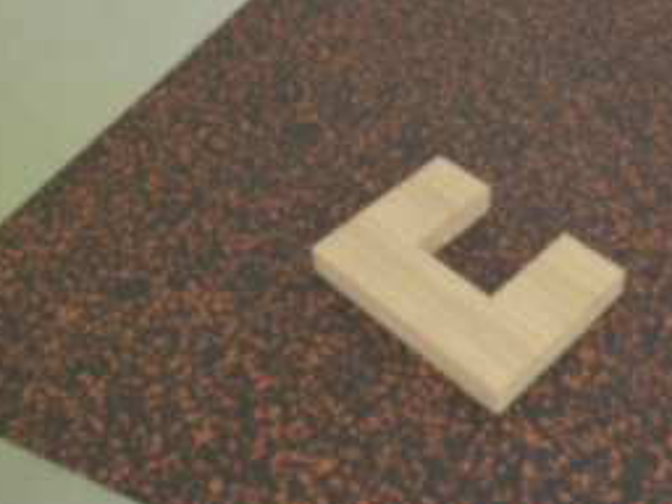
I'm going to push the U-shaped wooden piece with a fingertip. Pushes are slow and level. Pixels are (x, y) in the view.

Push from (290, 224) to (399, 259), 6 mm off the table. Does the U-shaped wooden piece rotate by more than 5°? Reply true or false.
false

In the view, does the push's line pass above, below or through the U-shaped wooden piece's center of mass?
Through it

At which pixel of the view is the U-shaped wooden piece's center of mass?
(457, 277)

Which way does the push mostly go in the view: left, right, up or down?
right
